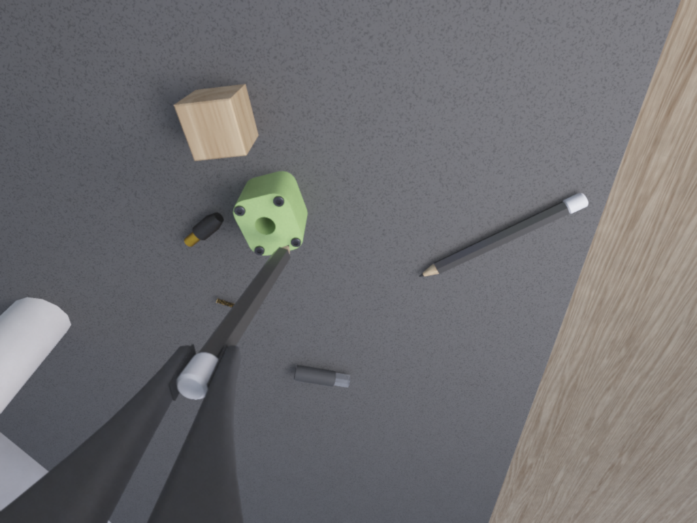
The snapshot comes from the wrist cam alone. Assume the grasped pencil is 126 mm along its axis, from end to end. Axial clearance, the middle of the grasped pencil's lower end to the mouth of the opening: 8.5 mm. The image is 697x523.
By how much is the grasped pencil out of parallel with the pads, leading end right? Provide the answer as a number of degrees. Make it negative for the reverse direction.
6

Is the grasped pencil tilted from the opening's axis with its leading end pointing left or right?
right

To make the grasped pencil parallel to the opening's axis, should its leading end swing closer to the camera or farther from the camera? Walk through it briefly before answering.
If it were straight, the grasped pencil would be seen about 35° from end-on
It's seen about 26° from end-on
Its rear end leans 35 - 26 = 9° closer to the camera, so its leading end points farther from the camera
Answer: closer

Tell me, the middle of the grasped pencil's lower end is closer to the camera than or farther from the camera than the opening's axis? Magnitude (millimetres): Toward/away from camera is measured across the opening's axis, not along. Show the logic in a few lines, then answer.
Leading end at (288, 245), opening at (265, 226)
Gap along the axis ≈ 8.5 mm
Pushed straight in, it lands at (290, 238)
Its miss has a component of 4.7 px farther from the camera
Scale that way ≈ 1.3 px/mm
Offset = 4.7 / 1.3 = 3.6 mm
Answer: 3.6 mm farther

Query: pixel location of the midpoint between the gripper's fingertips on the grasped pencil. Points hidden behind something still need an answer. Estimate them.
(211, 351)

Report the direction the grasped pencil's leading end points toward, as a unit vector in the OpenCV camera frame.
[0.10, -0.40, 0.91]

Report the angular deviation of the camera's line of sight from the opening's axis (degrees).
33

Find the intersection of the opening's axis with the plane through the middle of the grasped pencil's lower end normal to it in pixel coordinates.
(262, 233)

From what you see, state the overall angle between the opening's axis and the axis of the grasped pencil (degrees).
14
